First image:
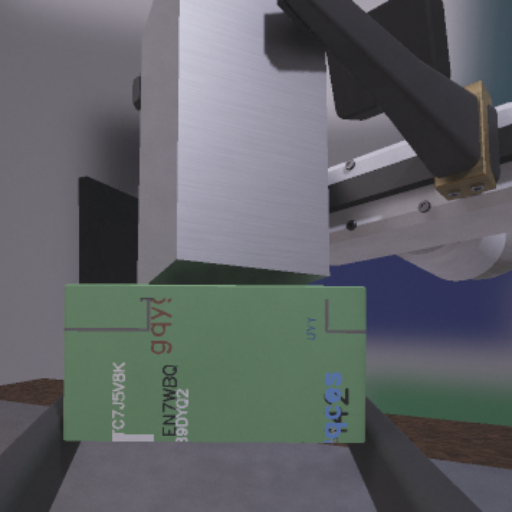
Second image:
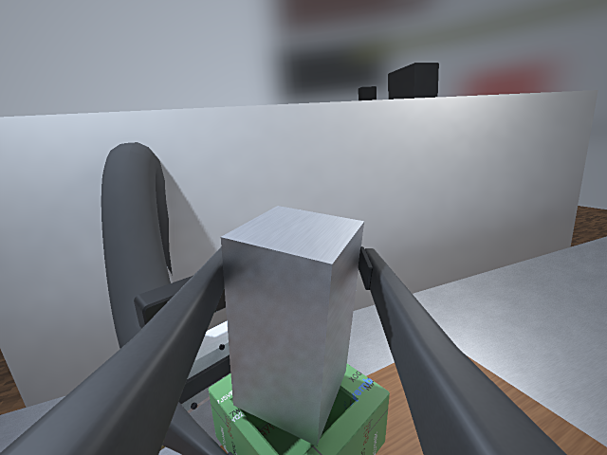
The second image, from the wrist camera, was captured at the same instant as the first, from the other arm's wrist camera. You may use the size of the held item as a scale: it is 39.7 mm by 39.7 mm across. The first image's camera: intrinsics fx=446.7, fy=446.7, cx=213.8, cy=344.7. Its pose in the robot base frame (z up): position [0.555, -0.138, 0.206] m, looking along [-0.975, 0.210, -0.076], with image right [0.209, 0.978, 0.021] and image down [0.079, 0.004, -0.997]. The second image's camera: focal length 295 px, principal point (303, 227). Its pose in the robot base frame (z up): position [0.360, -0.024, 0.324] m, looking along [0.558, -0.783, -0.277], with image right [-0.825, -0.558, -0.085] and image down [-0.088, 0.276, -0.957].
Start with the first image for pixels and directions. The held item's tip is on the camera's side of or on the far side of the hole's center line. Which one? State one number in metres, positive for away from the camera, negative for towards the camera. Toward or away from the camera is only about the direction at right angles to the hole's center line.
-0.0022
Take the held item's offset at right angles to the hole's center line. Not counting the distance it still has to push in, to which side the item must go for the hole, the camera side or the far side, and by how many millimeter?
To the far side, 2.2 mm.
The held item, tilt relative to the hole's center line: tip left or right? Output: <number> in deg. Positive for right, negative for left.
0
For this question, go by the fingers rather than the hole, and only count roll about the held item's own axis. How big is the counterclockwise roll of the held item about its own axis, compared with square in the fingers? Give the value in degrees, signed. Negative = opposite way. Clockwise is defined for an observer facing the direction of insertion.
-24
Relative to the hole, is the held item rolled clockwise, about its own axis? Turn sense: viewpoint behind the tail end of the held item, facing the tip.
no
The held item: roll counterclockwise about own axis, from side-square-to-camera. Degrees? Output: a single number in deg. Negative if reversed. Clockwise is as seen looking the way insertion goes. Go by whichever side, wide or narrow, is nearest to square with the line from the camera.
23
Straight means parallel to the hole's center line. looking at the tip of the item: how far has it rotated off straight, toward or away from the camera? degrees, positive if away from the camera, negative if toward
-5°
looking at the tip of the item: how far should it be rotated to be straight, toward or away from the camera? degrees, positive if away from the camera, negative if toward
+5°
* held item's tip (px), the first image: (224, 285)
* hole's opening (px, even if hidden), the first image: (231, 301)
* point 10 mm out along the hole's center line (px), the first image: (231, 265)
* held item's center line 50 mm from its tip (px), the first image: (225, 110)
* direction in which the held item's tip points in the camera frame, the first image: [0.00, 1.00, -0.08]
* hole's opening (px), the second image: (293, 399)
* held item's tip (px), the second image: (293, 386)
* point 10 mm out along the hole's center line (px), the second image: (293, 382)
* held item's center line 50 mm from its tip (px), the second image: (296, 298)
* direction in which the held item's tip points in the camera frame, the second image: [-0.04, 0.93, 0.38]
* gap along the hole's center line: 0.0043 m
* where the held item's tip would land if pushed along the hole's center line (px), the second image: (293, 393)
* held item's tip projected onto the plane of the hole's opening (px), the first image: (224, 301)
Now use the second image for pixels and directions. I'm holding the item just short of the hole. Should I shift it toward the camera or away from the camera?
I should shift it toward the camera.
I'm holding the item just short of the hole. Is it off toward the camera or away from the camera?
It's off away from the camera.
